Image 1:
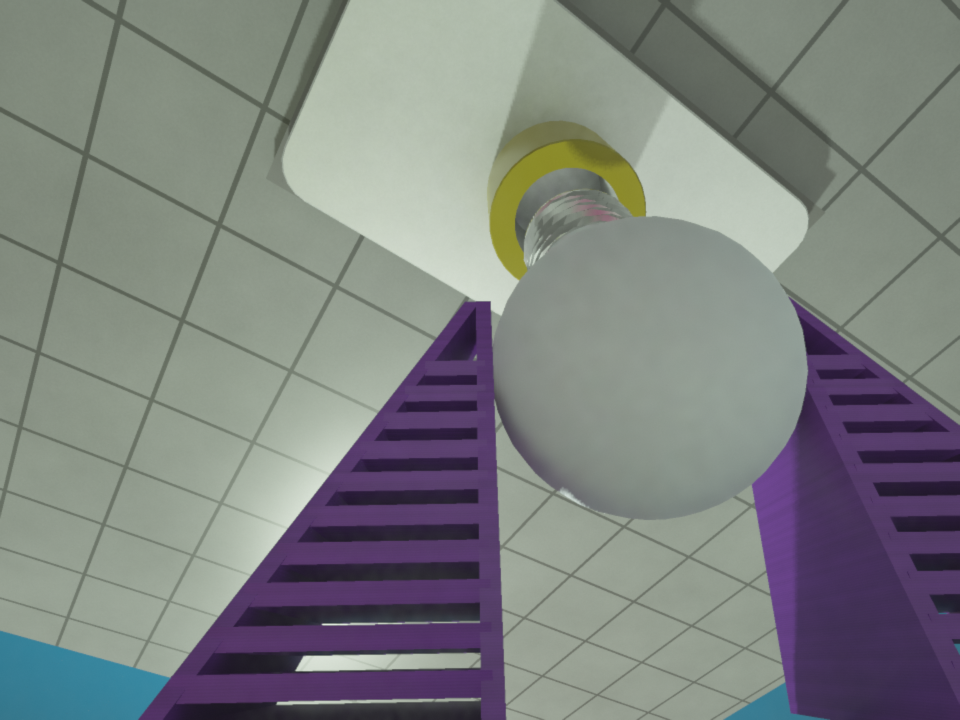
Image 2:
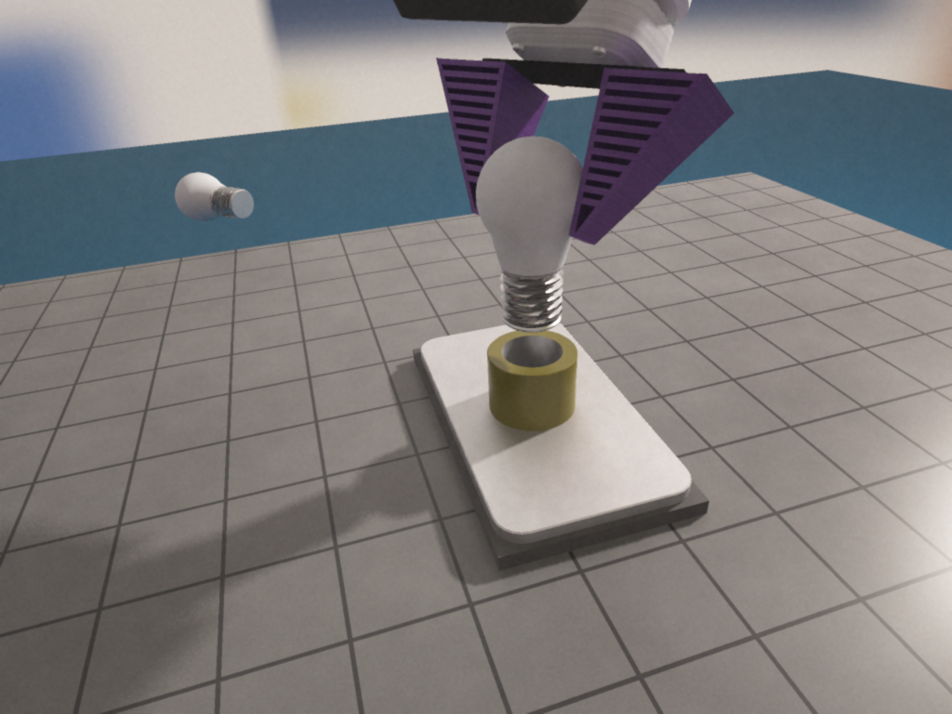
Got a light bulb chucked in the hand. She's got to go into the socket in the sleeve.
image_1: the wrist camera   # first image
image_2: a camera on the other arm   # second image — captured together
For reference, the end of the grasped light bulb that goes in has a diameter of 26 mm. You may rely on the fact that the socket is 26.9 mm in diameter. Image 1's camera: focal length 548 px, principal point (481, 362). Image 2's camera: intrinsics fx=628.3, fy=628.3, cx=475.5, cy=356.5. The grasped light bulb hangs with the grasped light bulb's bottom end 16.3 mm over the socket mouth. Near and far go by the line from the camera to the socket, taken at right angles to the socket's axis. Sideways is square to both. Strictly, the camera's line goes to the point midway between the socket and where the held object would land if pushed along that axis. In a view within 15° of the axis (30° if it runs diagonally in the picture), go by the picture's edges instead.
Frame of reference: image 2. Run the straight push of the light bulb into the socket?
Yes. It's lined up and straight, so slide it straight in.
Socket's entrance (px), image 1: (567, 222)
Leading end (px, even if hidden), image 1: (578, 243)
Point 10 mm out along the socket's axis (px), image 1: (573, 235)
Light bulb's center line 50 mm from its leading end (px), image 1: (631, 355)
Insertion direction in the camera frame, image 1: [-0.01, -0.53, 0.85]
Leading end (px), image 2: (531, 318)
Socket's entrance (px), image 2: (532, 350)
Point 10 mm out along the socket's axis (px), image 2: (532, 331)
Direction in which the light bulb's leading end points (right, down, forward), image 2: [0.05, 0.84, 0.53]
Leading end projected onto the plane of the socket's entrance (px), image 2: (531, 351)
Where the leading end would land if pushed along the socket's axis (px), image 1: (567, 221)
